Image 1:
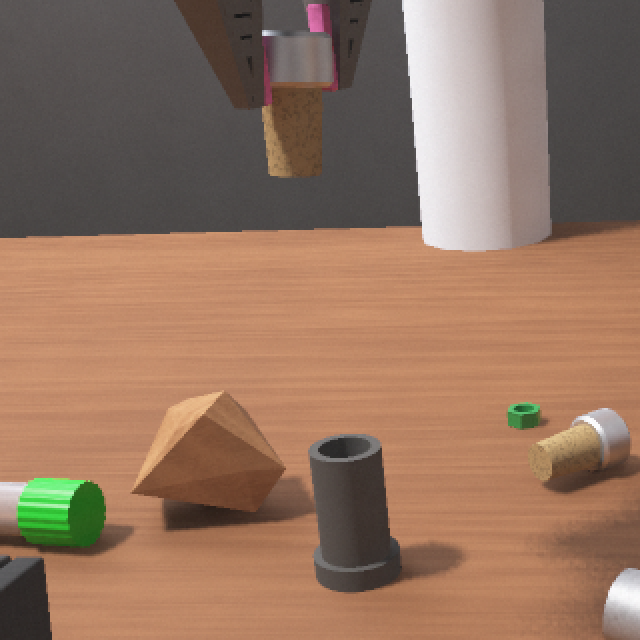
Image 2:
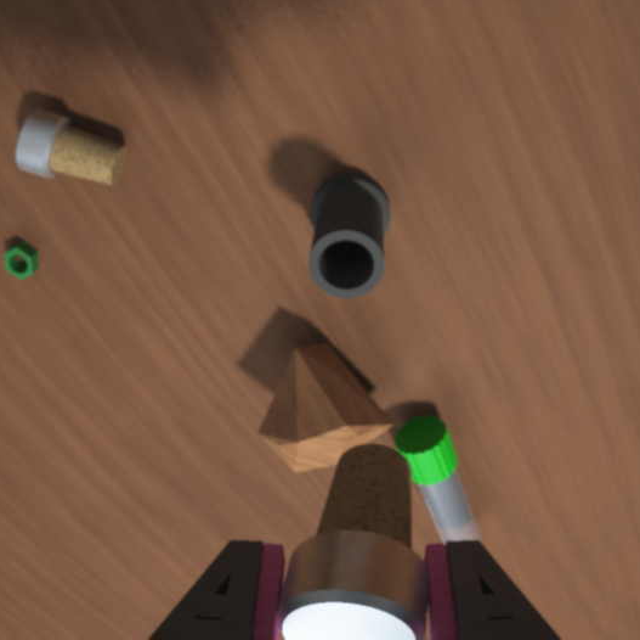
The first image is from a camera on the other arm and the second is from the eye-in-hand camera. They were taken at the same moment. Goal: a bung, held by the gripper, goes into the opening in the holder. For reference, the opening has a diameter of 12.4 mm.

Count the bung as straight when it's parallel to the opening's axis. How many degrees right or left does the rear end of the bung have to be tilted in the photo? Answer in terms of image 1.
4° left.
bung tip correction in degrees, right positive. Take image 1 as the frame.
4
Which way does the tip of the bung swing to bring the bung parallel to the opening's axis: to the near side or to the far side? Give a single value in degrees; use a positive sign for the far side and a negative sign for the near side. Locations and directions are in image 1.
4
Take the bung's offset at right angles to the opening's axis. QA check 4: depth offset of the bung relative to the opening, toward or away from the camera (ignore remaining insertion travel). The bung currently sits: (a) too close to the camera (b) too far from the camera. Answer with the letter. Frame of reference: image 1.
a
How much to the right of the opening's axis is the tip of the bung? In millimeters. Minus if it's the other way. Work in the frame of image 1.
-4
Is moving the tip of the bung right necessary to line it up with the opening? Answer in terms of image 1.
yes
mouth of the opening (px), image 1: (344, 447)
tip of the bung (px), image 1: (295, 174)
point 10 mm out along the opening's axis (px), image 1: (340, 407)
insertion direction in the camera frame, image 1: [0.04, 0.91, 0.42]
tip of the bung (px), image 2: (374, 471)
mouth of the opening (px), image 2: (346, 265)
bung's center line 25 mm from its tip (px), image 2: (351, 621)
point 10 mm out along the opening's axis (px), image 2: (344, 287)
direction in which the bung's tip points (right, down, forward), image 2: [0.12, -0.48, 0.87]
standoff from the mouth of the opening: 63 mm
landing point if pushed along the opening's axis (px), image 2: (373, 263)
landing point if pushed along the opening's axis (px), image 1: (329, 457)
